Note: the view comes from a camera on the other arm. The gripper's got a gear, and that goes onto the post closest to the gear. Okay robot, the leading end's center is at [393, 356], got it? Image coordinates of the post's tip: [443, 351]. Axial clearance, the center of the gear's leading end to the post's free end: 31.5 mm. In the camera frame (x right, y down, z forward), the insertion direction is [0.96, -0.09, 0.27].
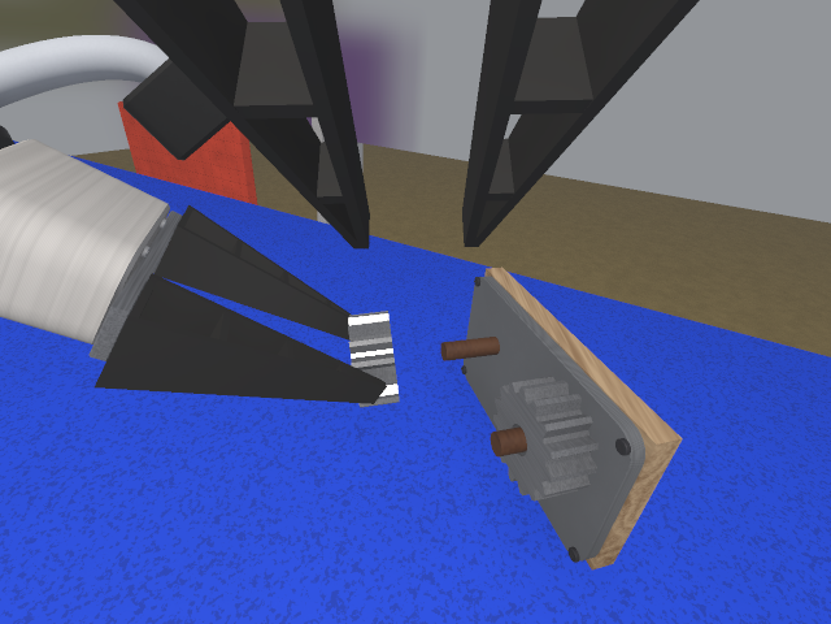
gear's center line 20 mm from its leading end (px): [360, 360]
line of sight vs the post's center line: 71 degrees
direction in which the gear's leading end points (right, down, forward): [0.99, -0.13, 0.08]
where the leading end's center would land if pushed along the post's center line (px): [442, 350]

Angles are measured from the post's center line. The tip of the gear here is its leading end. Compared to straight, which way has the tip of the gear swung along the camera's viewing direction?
Toward the camera

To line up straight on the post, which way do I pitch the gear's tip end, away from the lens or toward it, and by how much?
Away from the lens, 11°

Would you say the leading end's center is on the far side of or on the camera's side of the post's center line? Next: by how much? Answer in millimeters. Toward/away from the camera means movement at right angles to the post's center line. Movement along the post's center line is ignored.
Hard to tell from this view: probably between 3 mm to the camera's side and 8 mm to the far side. A closer look or another angle would help.

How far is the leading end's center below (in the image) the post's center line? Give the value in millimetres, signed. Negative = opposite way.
-1
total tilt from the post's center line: 11 degrees
